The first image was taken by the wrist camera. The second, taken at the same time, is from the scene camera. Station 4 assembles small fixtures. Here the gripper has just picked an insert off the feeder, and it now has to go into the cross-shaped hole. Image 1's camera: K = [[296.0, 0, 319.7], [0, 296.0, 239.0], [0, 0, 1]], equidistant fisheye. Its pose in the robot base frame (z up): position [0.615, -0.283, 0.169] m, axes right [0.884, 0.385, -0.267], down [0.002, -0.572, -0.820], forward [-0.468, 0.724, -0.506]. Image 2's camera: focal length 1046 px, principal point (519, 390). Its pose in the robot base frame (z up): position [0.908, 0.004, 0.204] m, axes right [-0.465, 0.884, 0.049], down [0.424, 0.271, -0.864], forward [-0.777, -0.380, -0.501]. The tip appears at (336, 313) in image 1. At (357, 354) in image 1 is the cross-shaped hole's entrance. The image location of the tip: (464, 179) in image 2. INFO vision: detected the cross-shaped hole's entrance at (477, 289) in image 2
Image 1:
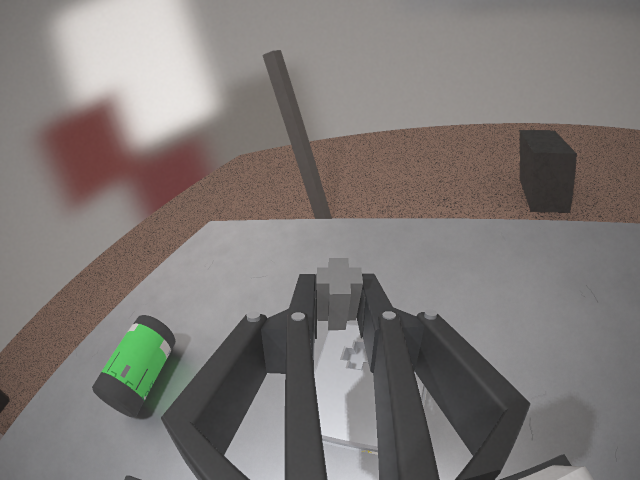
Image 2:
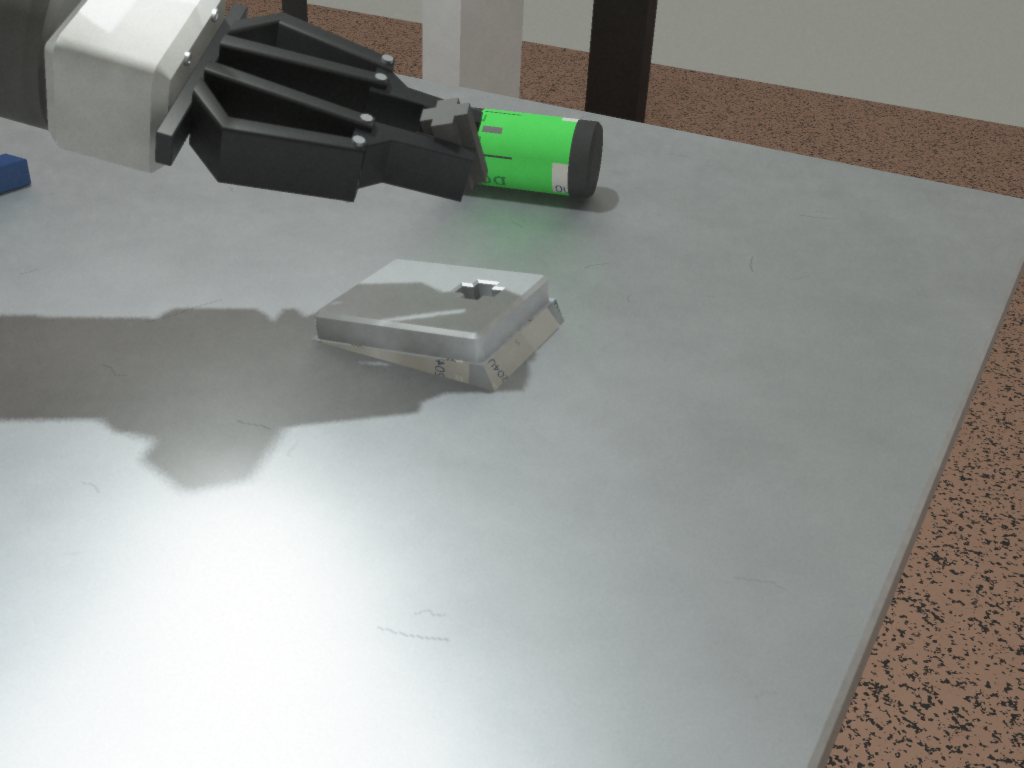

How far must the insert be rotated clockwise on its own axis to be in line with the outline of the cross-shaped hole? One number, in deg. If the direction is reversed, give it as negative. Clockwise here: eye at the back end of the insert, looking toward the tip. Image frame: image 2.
18
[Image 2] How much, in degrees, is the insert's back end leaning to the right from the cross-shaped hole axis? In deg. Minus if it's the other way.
-10
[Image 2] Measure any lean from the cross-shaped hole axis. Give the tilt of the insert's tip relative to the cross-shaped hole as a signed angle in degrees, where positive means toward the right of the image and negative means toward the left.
+10°
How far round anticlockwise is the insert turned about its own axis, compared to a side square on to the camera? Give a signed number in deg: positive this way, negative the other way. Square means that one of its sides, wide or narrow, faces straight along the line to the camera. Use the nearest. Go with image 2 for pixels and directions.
-16
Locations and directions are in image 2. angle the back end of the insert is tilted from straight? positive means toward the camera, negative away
+16°
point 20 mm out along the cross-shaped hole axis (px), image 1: (350, 338)
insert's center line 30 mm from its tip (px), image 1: (339, 276)
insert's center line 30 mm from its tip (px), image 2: (445, 113)
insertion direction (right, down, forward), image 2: [0.06, 0.89, 0.46]
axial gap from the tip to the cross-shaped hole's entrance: 47.1 mm
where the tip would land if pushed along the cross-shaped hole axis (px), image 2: (474, 288)
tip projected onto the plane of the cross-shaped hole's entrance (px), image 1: (356, 356)
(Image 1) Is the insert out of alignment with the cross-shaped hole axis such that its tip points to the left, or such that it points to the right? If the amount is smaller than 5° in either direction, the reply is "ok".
left
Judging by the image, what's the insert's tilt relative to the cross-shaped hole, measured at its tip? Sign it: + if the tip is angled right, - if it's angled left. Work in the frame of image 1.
-15°
